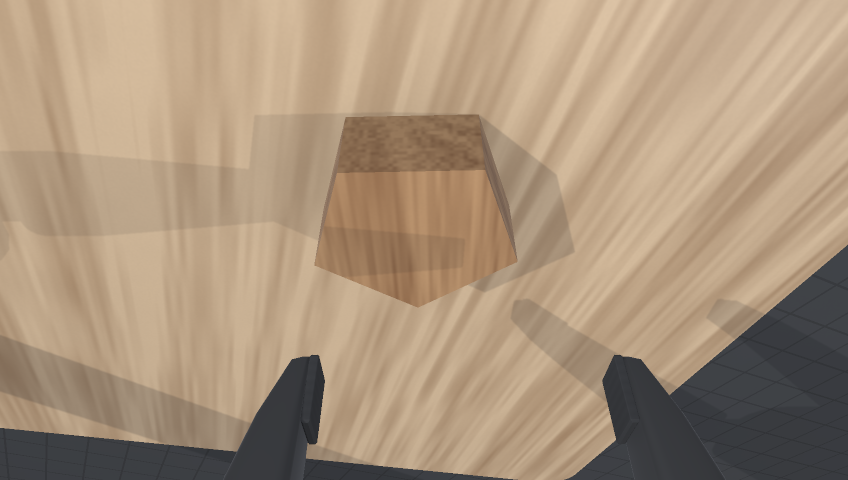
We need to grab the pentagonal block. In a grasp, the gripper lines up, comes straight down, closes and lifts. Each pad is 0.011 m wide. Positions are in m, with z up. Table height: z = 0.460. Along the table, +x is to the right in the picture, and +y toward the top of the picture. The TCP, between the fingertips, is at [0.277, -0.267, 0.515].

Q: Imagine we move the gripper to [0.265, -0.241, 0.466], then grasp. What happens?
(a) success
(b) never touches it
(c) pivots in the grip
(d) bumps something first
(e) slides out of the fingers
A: a

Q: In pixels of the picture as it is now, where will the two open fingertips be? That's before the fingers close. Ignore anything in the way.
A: [285, 138] and [540, 139]

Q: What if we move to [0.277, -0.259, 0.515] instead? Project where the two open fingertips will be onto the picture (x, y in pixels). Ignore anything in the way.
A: [320, 348] and [618, 348]

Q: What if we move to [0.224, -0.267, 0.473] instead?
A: [146, 230] and [379, 231]

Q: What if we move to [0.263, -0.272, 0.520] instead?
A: [260, 399] and [543, 399]

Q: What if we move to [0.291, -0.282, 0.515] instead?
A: [391, 400] and [652, 400]

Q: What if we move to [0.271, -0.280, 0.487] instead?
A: [320, 301] and [552, 301]

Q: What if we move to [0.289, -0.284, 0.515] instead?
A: [383, 402] and [643, 402]

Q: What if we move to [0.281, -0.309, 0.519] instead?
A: [356, 461] and [589, 461]
